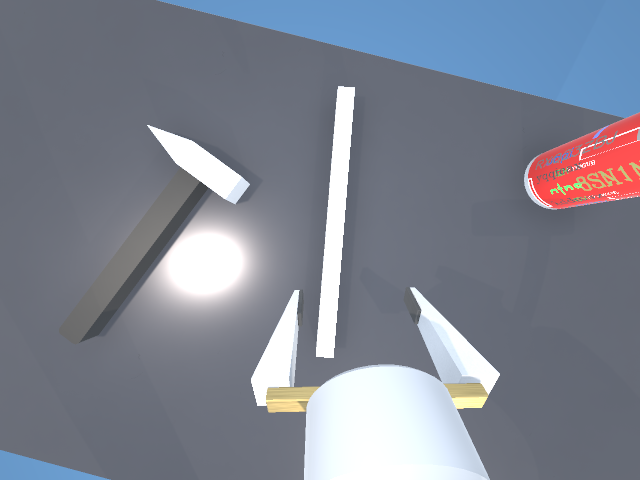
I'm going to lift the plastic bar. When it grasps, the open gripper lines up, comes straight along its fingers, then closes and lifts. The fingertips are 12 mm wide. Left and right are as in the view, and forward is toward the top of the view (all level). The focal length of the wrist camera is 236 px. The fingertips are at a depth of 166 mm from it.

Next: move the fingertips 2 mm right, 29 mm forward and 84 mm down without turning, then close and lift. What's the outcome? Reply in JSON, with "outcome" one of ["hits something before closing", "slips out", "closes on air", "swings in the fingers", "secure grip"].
{"outcome": "secure grip"}
